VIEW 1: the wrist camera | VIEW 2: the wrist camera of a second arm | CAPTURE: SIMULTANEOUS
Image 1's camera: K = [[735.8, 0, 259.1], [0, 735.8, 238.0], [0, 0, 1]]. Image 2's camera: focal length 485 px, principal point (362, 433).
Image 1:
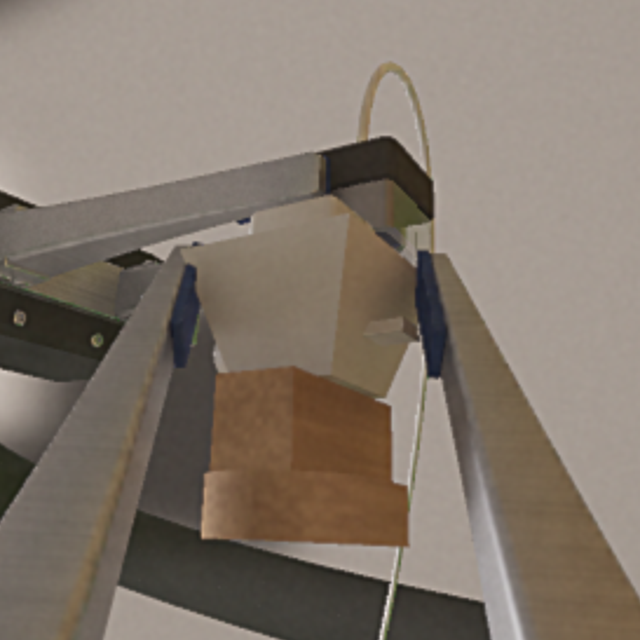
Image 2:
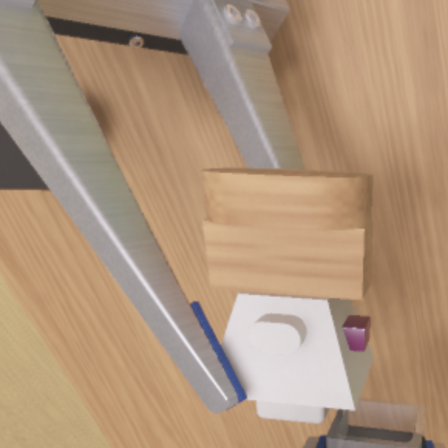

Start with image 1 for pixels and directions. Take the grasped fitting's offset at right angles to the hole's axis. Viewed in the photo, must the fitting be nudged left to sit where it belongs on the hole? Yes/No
No

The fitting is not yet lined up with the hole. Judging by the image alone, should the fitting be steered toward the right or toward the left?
Toward the right

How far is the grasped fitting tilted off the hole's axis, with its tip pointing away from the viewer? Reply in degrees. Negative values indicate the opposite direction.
0

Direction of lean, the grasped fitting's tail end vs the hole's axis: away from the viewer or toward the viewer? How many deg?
0°

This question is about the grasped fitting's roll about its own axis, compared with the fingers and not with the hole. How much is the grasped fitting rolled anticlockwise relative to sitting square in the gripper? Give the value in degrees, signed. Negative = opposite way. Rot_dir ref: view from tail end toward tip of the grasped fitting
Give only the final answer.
30

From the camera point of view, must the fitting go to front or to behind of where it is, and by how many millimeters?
To behind, 24.7 mm

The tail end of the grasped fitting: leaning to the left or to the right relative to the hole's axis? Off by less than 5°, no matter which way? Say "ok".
ok
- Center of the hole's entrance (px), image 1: (360, 253)
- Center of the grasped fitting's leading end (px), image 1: (313, 221)
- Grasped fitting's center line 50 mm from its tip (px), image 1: (309, 444)
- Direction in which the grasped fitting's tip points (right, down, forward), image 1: [0.04, -0.92, 0.38]
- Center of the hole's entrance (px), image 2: (378, 420)
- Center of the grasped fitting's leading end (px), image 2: (298, 405)
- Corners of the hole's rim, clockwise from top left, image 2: (350, 399), (417, 407), (411, 443), (335, 434)
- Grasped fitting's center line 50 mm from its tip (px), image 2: (292, 247)
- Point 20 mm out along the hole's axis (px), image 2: (381, 363)
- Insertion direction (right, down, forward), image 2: [-0.03, 0.85, 0.52]
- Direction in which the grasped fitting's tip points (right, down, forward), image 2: [-0.03, 0.86, 0.51]
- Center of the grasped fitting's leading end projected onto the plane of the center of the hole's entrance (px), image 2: (298, 409)
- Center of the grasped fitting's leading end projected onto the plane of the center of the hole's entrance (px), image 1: (313, 214)
